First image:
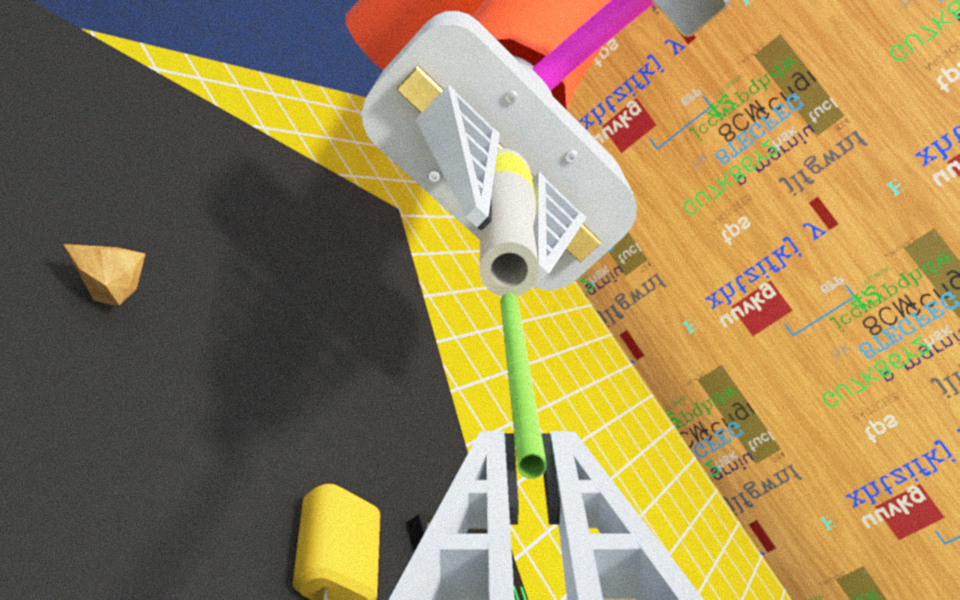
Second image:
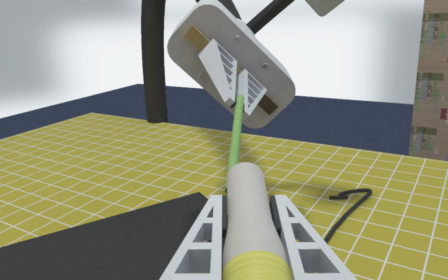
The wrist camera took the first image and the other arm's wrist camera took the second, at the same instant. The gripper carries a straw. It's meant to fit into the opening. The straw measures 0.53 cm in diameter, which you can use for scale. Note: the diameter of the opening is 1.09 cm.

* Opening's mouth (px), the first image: (509, 270)
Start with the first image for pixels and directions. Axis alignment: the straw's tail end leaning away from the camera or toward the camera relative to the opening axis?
Toward
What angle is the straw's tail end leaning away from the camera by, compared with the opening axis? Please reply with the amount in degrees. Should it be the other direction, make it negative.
-7.7
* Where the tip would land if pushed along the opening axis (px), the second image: (230, 191)
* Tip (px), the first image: (509, 301)
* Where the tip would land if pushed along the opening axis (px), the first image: (508, 300)
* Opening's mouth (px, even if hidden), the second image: (245, 178)
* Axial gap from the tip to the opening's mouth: 0.5 mm
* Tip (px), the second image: (230, 190)
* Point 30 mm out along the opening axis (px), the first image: (513, 315)
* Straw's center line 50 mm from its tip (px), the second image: (236, 136)
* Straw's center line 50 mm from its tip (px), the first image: (517, 363)
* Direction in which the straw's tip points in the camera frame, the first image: [-0.01, -0.29, 0.96]
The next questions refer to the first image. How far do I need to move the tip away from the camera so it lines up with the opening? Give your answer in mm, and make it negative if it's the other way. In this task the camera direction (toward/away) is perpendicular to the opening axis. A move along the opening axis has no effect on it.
-9.8
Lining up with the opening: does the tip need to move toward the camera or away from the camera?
Toward
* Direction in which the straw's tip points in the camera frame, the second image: [-0.08, 0.52, -0.85]
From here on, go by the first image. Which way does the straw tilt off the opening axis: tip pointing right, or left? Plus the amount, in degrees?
Left, 1.0°
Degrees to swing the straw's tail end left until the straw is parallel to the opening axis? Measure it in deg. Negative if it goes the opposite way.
+1.0
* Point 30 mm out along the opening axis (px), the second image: (242, 149)
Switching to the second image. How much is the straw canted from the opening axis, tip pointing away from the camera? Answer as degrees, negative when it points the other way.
+5.4
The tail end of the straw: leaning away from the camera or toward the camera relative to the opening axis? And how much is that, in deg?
Toward, 5.4°
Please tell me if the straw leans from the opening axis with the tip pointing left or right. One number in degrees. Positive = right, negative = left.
-5.6
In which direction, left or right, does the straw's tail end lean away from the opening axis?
Right
